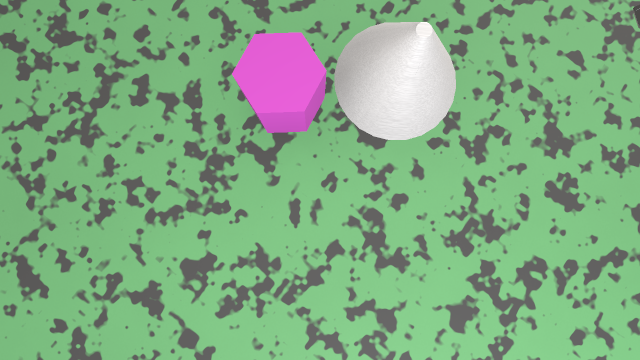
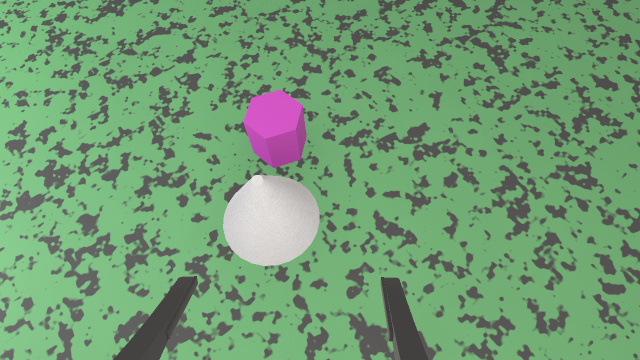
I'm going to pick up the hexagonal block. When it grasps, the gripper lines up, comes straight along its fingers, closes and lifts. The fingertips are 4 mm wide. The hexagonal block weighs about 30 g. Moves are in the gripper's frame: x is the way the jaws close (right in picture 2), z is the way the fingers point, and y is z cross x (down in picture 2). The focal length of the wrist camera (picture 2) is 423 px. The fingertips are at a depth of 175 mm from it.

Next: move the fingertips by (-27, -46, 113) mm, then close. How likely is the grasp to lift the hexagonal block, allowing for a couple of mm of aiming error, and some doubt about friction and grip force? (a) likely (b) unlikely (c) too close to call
c
